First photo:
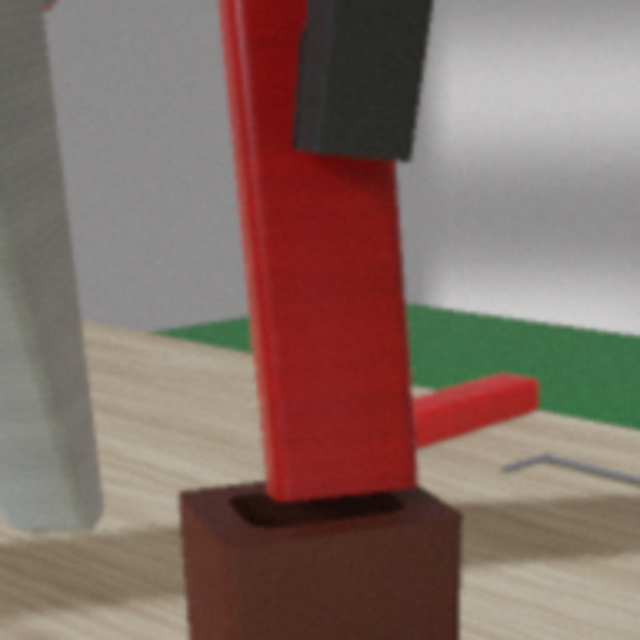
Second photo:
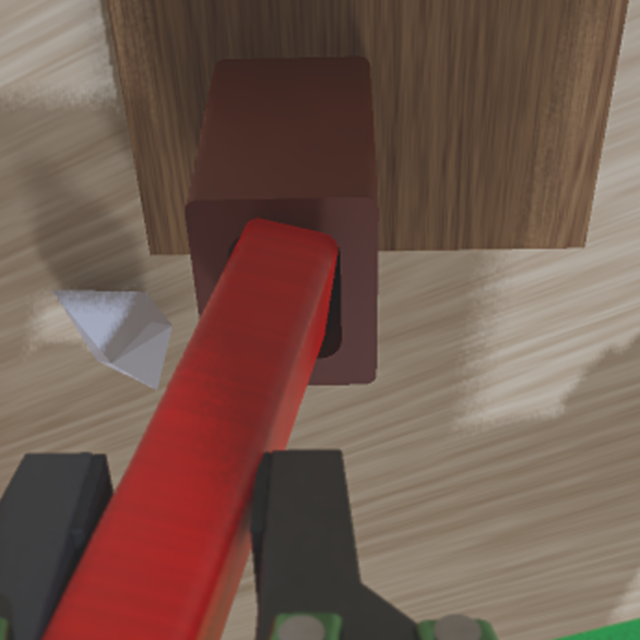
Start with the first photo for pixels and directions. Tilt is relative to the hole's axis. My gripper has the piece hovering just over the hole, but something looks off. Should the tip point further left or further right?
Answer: Further left.
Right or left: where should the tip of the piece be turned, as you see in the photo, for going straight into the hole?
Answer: left
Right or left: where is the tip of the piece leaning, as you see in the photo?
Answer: right
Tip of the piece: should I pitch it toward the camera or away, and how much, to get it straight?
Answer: Away, 11°
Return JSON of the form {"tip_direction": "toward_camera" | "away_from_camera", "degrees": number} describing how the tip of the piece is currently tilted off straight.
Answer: {"tip_direction": "toward_camera", "degrees": 11}
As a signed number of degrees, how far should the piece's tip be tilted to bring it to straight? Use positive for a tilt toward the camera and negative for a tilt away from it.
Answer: -11°
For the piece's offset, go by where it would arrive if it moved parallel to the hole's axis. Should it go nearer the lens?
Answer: Yes
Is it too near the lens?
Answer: No
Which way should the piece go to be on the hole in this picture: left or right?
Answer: left
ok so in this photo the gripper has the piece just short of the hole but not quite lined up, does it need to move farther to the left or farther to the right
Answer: farther to the left
